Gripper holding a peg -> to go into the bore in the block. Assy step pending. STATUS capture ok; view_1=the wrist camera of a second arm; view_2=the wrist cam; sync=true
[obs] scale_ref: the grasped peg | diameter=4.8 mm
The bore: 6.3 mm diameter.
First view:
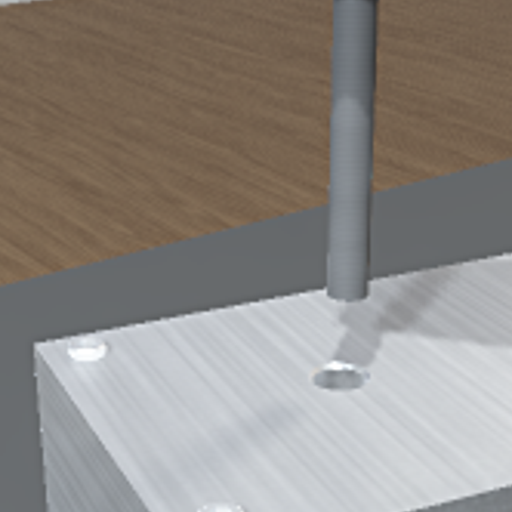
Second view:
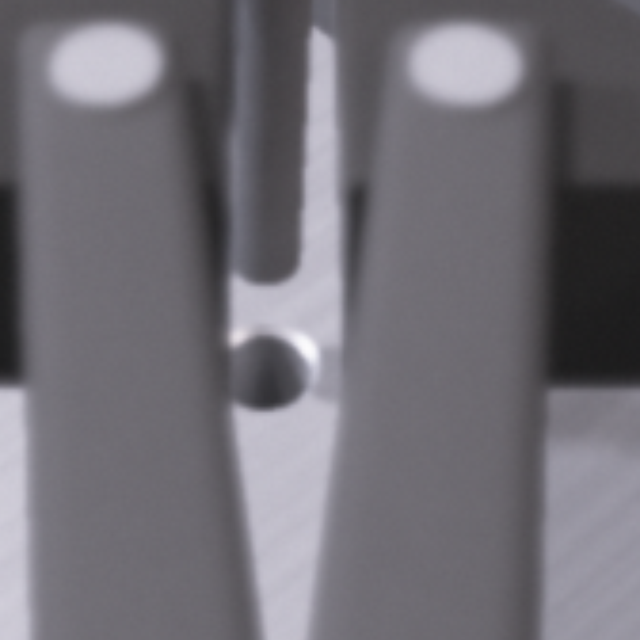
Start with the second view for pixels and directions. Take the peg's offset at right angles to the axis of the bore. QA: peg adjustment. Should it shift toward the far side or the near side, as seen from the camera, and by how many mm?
Far side, 1 mm

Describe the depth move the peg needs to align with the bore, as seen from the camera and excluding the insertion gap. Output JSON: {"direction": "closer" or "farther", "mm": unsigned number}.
{"direction": "farther", "mm": 1}

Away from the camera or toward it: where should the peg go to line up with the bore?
Away from it

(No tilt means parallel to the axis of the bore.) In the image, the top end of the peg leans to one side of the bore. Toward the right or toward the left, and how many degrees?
Toward the right, 2°

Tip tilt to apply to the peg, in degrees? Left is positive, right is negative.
-2°
